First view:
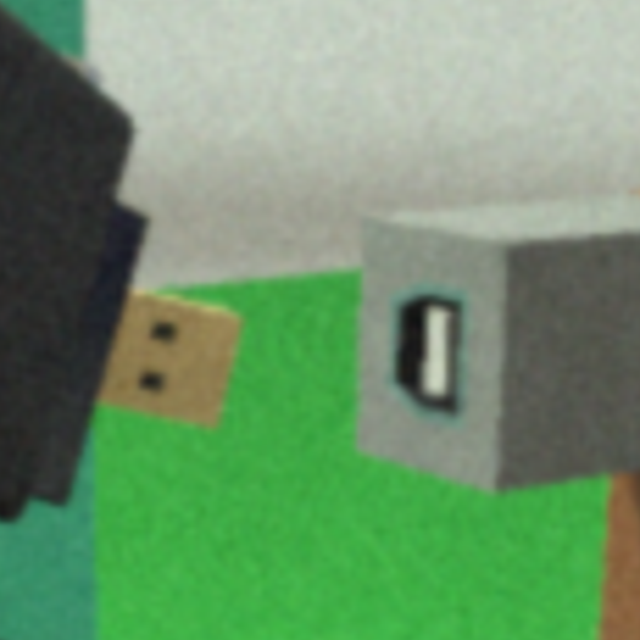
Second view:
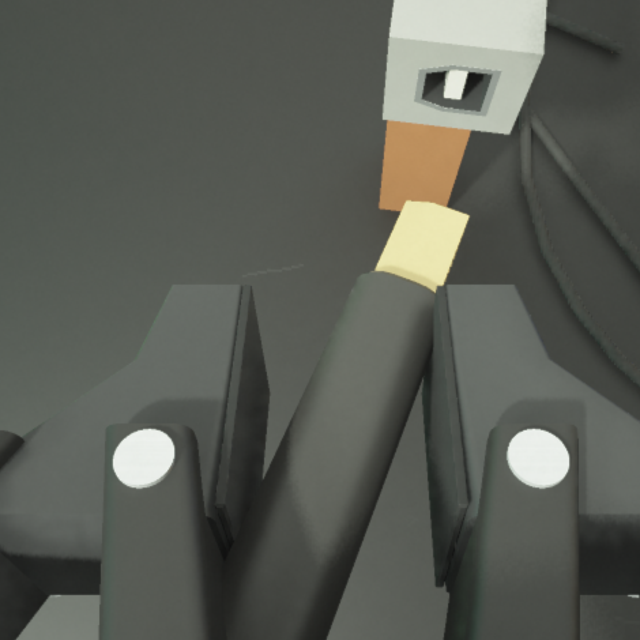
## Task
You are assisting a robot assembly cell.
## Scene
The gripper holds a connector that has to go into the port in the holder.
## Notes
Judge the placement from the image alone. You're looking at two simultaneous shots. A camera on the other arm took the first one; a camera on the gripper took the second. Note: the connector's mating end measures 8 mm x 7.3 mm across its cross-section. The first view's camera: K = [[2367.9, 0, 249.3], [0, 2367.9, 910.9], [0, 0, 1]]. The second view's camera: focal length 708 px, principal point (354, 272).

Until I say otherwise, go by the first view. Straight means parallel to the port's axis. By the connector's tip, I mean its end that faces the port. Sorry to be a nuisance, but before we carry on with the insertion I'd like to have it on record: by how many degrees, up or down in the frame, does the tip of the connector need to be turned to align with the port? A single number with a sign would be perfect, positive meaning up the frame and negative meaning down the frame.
+17.9°
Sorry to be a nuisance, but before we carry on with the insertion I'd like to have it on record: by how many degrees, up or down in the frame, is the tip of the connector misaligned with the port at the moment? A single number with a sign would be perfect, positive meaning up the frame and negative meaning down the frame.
-17.9°
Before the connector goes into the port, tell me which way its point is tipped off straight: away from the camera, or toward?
Toward
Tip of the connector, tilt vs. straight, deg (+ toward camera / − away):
11.1°
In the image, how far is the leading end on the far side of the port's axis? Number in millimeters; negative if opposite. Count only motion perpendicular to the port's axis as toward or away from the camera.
+0.9
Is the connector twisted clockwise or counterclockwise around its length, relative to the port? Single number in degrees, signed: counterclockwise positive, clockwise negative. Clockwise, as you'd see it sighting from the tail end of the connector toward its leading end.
-0.3
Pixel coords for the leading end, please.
(215, 366)
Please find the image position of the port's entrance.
(428, 352)
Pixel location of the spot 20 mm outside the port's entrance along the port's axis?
(208, 378)
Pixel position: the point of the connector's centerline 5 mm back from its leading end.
(151, 351)
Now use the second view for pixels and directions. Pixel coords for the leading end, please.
(433, 224)
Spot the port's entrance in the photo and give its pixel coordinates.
(454, 90)
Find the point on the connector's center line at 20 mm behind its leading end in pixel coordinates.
(373, 367)
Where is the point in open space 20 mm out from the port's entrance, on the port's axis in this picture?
(440, 237)
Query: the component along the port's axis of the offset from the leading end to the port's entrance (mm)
18.8 mm
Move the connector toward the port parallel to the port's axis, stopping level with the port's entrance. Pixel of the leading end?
(447, 86)
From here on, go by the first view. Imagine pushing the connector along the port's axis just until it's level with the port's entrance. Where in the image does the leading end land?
(420, 342)
